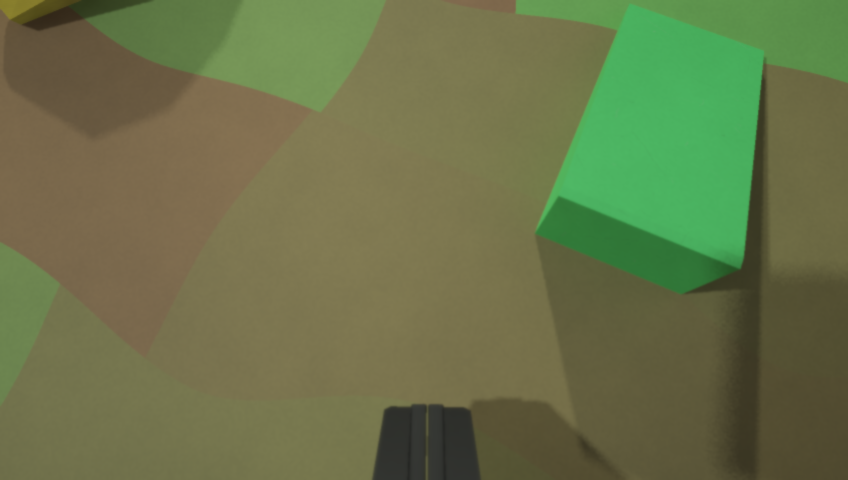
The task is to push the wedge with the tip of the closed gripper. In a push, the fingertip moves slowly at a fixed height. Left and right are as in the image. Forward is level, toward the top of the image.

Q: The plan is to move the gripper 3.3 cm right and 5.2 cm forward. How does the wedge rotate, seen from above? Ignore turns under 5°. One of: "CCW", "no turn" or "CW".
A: CW
